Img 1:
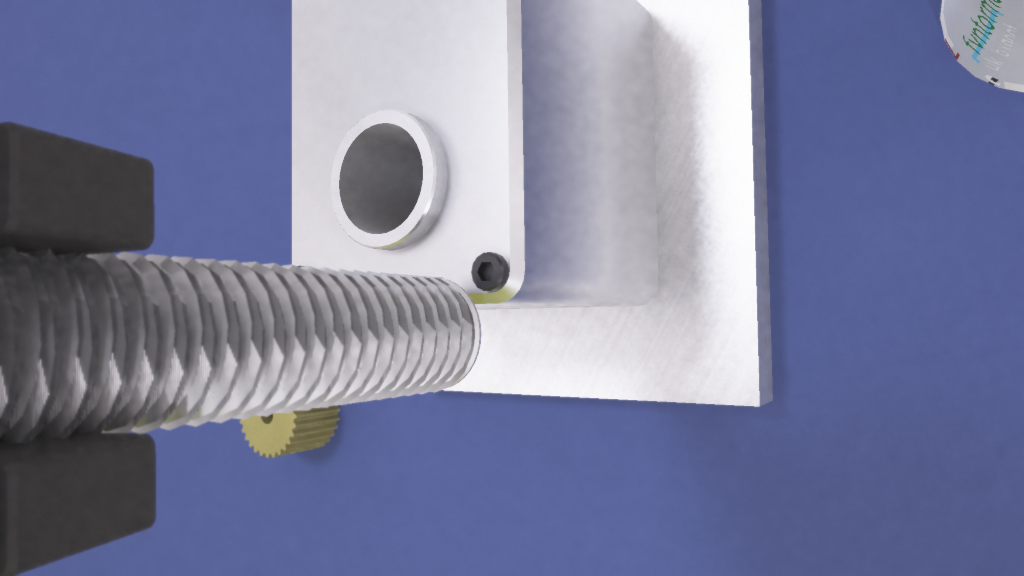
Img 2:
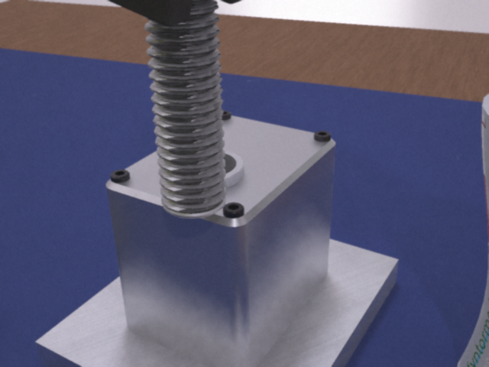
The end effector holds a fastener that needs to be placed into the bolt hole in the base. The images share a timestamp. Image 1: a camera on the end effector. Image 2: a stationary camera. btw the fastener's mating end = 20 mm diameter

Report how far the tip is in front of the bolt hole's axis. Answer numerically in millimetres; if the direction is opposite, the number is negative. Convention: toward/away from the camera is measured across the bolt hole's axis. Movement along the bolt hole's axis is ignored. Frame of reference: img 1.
+19.9

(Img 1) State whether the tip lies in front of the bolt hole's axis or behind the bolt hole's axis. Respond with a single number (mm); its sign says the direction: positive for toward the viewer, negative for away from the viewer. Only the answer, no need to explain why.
+19.9

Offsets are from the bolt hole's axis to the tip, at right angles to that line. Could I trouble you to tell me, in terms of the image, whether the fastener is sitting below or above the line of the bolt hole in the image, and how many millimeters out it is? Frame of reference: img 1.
Below, 26.7 mm

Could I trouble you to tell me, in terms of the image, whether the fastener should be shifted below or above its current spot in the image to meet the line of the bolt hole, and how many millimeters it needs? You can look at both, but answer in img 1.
Above, 26.7 mm
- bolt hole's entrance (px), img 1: [379, 178]
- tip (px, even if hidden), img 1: [437, 333]
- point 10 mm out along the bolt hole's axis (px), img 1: [341, 169]
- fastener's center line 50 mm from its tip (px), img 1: [168, 341]
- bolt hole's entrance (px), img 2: [206, 163]
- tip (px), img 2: [194, 203]
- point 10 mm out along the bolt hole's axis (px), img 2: [205, 138]
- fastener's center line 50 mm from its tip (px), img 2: [182, 37]
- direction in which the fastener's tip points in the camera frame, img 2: [0.02, 0.88, 0.47]
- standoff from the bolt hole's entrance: 3.2 mm
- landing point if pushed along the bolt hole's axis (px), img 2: [195, 212]
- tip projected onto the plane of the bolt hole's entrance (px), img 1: [448, 333]
